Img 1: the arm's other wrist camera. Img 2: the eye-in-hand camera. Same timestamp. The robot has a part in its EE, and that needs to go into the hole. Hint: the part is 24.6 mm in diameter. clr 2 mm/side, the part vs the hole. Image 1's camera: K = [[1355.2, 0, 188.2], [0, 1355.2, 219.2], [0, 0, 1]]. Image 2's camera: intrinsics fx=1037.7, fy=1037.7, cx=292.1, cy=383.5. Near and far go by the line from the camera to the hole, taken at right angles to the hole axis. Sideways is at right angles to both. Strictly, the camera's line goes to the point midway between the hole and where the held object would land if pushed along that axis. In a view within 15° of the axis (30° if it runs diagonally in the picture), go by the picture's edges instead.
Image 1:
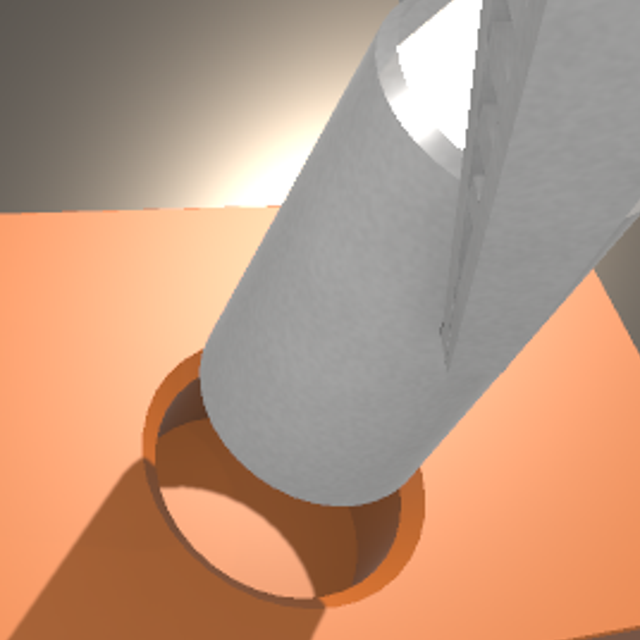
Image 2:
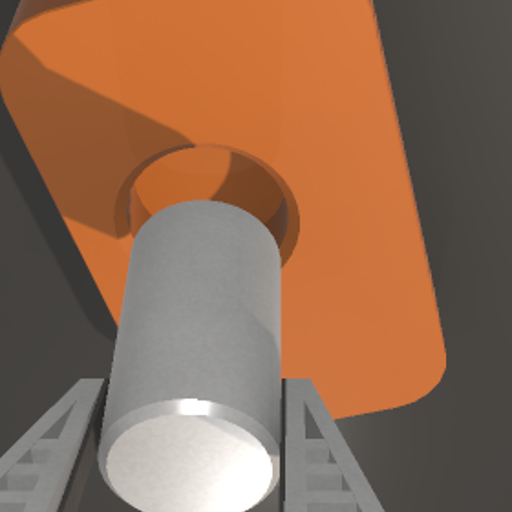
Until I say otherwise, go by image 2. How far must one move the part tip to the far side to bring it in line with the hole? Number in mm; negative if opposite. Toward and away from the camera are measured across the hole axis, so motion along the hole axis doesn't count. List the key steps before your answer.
Image 2: tip at [206, 258], hole at [207, 224]
Image 1: tip at [311, 401], hole at [286, 465]
Let g be the gap along the axis, d the offset away from image 2's camera, and s the offset to the right in image 2
s ≈ 0.2 mm
In image 2 it looks 5.5 mm out along the axis: 0.58 g + 0.81 d = 5.5
In image 1 it looks -1.8 mm across the axis (right is positive): 0.88 d - 0.47 s = -1.8
Solving: g = 12.2 mm, d = -1.9 mm
Final answer: 1.9
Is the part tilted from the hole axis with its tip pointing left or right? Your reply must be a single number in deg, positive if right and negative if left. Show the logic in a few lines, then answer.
Tip at [206, 258]
30 mm back along its center line: [196, 384]
If it were straight, that would be at [197, 384]
The difference has a component of 0.8 px left
At about 6.93 px/mm, that's 0.8 / 6.93 = 0.1 mm
Its rear end leans asin(0.1 / 30) = 0° that way
Final answer: 0
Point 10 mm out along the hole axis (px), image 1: [321, 418]
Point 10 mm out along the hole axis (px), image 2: [204, 259]
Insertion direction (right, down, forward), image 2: [-0.02, -0.70, 0.72]
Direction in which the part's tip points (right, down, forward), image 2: [-0.01, -0.70, 0.72]
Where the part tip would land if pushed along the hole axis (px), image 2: [209, 215]
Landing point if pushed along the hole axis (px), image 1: [270, 459]
